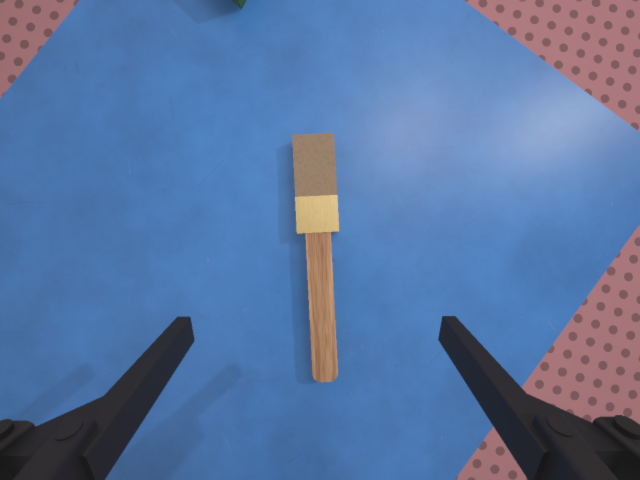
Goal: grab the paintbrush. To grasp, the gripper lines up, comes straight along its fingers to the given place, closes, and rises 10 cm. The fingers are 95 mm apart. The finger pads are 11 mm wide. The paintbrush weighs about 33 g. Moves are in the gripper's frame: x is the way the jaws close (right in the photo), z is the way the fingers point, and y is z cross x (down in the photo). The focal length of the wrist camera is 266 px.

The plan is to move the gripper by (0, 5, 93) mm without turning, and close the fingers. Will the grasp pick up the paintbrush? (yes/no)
yes
